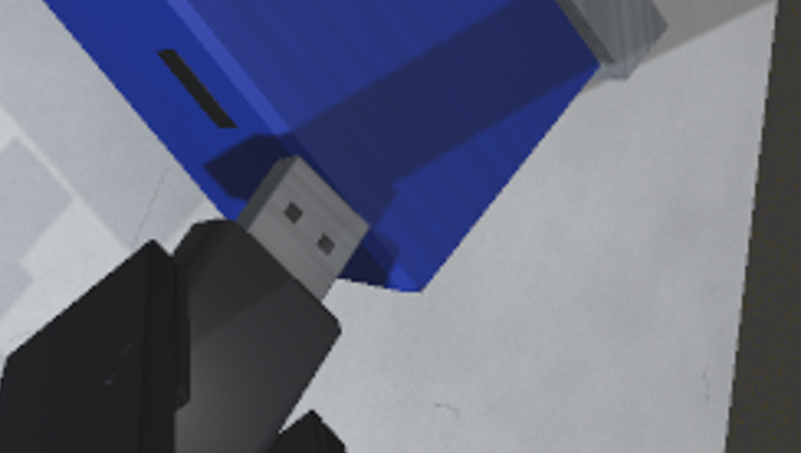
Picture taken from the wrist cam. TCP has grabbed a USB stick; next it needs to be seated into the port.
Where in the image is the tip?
(324, 192)
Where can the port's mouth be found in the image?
(196, 89)
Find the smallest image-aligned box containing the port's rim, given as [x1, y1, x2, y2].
[154, 49, 239, 128]
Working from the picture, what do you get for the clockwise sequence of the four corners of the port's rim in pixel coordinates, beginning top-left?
(154, 50), (174, 49), (239, 128), (217, 127)
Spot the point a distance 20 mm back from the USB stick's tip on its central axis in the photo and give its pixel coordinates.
(229, 332)
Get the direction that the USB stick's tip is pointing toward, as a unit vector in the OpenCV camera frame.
[0.57, -0.69, 0.45]
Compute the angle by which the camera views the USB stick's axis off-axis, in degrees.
64
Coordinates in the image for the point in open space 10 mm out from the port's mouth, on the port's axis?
(141, 148)
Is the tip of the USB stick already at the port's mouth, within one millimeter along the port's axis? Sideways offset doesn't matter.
yes
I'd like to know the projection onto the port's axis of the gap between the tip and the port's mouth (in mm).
0.8
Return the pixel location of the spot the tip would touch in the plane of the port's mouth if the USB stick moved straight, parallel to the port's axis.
(328, 187)
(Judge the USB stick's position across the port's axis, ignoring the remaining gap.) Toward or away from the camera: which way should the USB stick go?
Away from the camera
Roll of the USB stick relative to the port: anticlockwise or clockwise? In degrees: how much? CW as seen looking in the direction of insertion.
7 deg anticlockwise
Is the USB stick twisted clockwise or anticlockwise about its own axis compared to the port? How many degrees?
7 deg anticlockwise
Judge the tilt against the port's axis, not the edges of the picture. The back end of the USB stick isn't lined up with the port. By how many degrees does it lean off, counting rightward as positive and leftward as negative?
+6°
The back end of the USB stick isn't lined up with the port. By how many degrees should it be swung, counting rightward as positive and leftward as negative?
-6°
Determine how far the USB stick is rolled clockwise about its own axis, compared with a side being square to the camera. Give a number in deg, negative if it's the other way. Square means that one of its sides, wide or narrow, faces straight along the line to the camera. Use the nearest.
23
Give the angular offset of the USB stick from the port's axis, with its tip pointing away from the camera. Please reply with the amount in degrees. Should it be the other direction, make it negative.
6
